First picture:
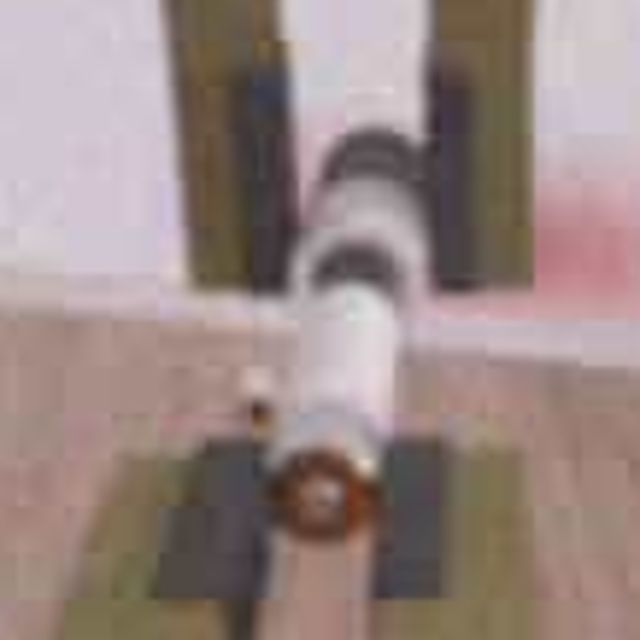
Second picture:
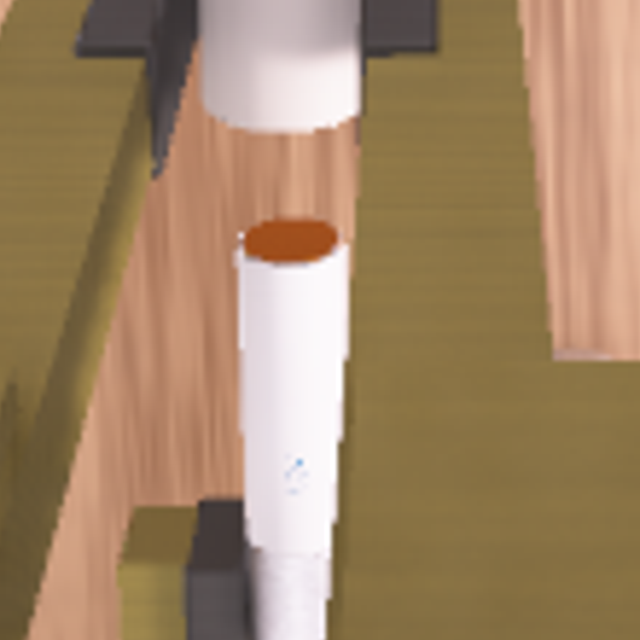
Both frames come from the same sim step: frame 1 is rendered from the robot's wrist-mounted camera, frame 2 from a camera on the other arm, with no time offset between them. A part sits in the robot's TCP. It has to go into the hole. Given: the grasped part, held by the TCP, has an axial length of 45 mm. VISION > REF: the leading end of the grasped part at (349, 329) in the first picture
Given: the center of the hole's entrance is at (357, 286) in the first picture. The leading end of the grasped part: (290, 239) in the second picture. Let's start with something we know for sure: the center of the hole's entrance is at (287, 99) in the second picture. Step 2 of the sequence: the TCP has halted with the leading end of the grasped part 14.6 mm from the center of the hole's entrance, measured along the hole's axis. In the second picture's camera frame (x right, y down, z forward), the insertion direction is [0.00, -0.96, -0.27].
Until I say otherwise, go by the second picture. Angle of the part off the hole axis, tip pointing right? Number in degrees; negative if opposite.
0
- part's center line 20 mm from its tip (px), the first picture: (337, 396)
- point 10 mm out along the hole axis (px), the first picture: (352, 315)
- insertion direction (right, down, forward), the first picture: [-0.03, -0.39, 0.92]
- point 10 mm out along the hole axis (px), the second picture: (289, 196)
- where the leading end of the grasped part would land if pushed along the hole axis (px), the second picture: (287, 99)
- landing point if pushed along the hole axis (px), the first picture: (357, 286)
